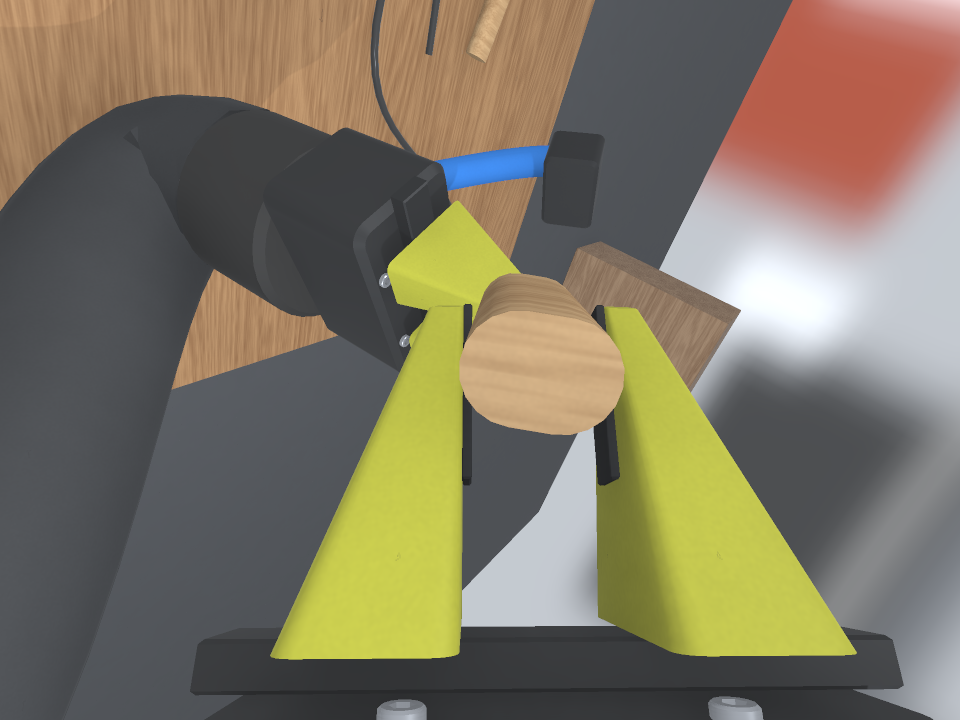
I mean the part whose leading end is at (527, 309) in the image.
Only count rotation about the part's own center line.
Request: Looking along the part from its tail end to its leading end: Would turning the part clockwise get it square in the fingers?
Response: no
